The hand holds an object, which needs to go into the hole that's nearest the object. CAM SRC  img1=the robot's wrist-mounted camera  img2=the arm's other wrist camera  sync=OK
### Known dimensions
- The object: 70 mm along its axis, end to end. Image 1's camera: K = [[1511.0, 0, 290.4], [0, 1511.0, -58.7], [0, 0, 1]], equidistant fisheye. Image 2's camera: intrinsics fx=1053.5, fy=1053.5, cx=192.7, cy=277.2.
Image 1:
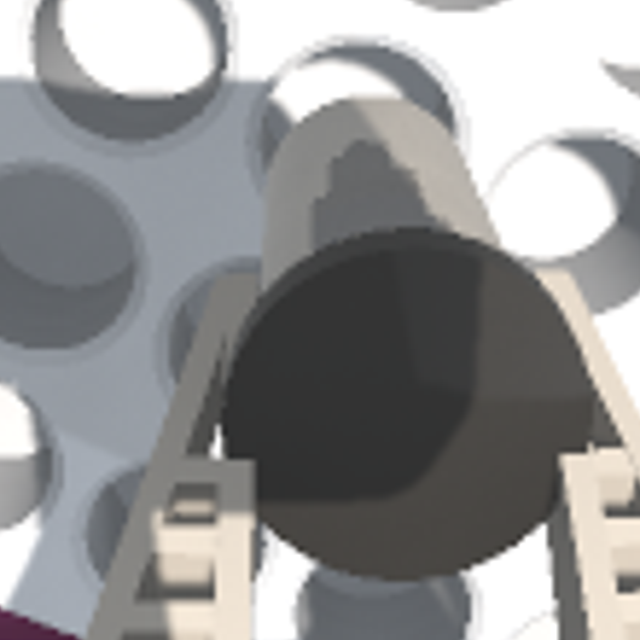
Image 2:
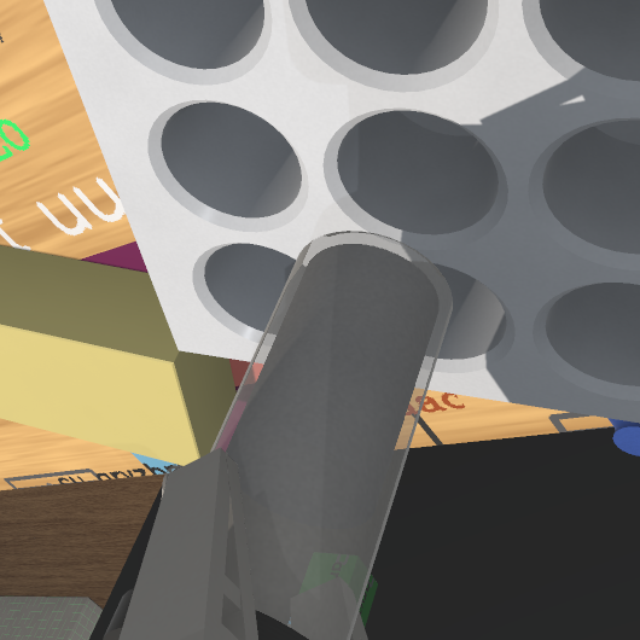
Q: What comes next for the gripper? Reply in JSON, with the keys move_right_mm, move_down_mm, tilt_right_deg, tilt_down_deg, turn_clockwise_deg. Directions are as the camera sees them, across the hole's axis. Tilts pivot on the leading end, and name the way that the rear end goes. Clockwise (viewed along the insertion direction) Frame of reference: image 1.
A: {"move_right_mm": 0.0, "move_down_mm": 0.1, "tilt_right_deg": 0, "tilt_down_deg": 0, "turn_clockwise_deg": 0}
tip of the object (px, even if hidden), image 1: (368, 192)
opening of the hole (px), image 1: (359, 143)
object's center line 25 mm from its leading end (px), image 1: (379, 254)
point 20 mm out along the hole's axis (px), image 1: (366, 181)
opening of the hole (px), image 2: (412, 183)
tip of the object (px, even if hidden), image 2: (373, 285)
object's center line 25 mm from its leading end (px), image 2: (327, 406)
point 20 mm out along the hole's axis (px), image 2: (382, 262)
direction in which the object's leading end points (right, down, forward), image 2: [0.37, -0.71, 0.60]
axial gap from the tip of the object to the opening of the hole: 0.0252 m
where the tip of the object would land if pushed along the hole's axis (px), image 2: (412, 183)
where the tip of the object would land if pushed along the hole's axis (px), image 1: (359, 143)
